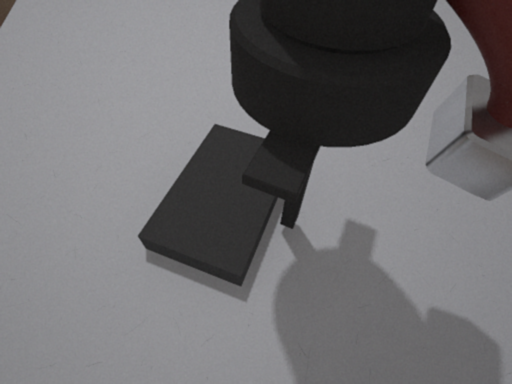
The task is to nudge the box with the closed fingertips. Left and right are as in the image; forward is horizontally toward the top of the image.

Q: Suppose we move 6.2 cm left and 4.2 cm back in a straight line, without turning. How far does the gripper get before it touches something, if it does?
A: About 1.9 cm
